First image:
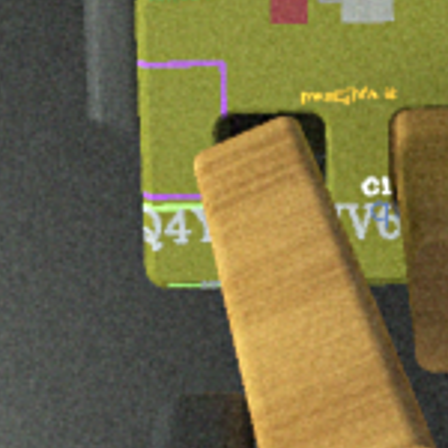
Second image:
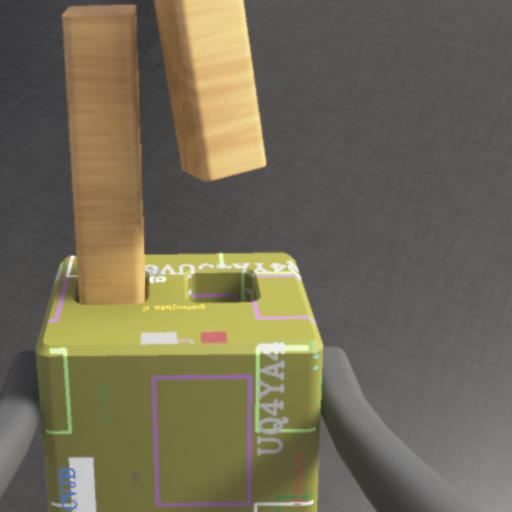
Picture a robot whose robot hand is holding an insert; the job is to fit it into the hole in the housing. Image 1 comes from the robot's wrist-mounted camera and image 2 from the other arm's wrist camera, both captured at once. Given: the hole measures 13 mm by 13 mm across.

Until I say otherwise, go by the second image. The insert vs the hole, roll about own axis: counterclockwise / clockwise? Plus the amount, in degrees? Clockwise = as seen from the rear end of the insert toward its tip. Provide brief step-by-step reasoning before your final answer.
Across its tip, its midline runs from (191, 174) to (253, 158)
Matched to the hole, that would run from (189, 171) to (257, 161)
So it's rolled about 21° counterclockwise
Answer: 21° counterclockwise
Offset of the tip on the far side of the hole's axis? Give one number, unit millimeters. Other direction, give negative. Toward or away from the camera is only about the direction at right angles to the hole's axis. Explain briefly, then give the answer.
The second image: tip at (223, 166), hole at (221, 284)
The first image: tip at (263, 183), hole at (273, 166)
Let g be the gap along the axis, d the offset away from the second image's camera, and s the offset to the right in the second image
s ≈ 0.4 mm
In the second image it looks 20.7 mm out along the axis: 0.89 g + 0.46 d = 20.7
In the first image it looks 1.9 mm out along the axis: 0.25 g + 0.96 d + 0.08 s = 1.9
Solving: g = 25.7 mm, d = -4.8 mm
Answer: -4.8
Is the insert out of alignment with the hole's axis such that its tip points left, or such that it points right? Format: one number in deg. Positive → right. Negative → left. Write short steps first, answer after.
Tip at (223, 166)
20 mm back along its center line: (206, 56)
If it were straight, that would be at (222, 56)
The difference has a component of 16.6 px left
At about 5.83 px/mm, that's 16.6 / 5.83 = 2.8 mm
Its rear end leans asin(2.8 / 20) = 8° that way, so its tip points right
Answer: 8
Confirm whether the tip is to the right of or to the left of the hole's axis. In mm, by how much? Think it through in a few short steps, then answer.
Tip at (223, 166), hole at (221, 284)
Gap along the axis ≈ 25.8 mm
Pushed straight in, it lands at (223, 297)
Its miss has a component of 2.1 px right
Scale that way ≈ 5.28 px/mm
Offset = 2.1 / 5.28 = 0.4 mm
Answer: 0.4 mm right
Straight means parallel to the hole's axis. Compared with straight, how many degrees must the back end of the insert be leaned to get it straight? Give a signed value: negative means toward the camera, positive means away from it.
-4°
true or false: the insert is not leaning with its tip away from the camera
true
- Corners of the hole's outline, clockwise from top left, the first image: (217, 115), (325, 112), (328, 218), (221, 220)
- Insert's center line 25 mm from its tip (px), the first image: (291, 268)
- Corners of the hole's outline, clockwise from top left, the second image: (187, 270), (251, 269), (258, 300), (188, 301)
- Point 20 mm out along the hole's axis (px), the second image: (221, 187)
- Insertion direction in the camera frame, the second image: [0.03, 0.96, 0.29]
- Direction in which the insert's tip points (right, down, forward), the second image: [0.17, 0.96, 0.22]
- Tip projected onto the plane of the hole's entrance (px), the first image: (271, 126)
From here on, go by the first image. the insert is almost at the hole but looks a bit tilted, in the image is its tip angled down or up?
its tip is angled up.
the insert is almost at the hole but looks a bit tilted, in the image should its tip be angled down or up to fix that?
its tip should be angled down.
